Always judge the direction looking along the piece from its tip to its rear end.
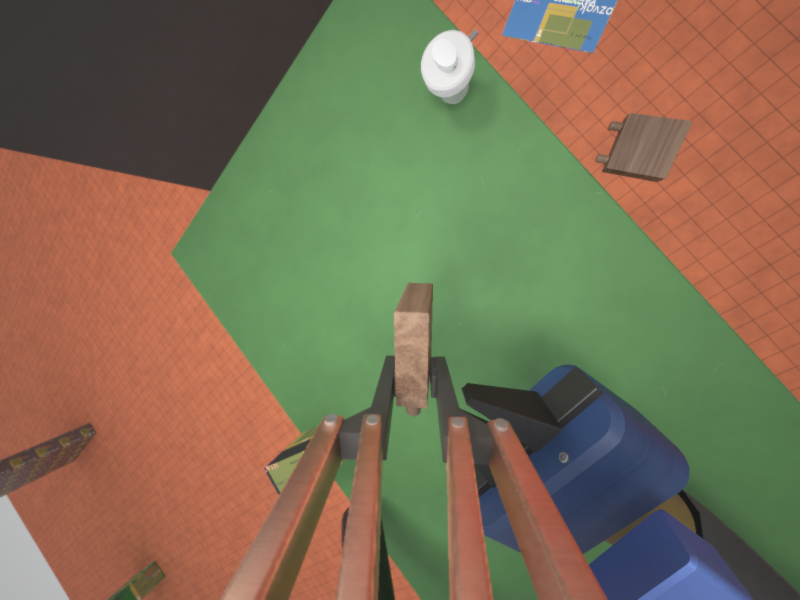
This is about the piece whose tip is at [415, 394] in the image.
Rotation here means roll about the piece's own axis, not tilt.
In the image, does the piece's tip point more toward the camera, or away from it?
away
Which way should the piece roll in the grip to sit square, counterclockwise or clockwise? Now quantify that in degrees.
clockwise, 5°
